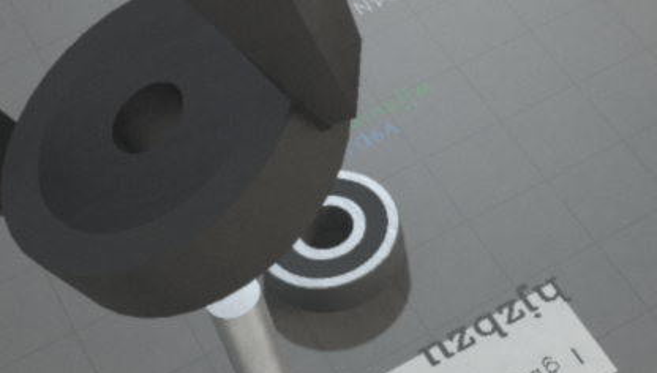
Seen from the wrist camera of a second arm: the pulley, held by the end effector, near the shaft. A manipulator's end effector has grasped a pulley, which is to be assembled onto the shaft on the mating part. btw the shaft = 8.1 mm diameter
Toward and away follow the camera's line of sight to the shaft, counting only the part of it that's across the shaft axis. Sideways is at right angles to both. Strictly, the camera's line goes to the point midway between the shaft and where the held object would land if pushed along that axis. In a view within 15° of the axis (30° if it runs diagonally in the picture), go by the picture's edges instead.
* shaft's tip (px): (232, 294)
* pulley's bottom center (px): (206, 168)
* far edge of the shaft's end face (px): (224, 274)
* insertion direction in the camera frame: [0.02, 0.61, 0.79]
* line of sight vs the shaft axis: 36 degrees
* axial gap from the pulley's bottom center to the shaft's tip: 0.0334 m
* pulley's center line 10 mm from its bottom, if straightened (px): (187, 117)
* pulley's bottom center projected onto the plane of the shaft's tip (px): (260, 309)
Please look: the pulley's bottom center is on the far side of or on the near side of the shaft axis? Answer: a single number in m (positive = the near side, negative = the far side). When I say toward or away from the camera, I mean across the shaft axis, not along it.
0.0043
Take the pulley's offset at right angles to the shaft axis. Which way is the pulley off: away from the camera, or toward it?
toward
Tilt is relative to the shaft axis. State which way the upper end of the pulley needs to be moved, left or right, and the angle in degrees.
Right, 21 degrees
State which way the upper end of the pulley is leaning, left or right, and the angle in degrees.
Left, 21 degrees
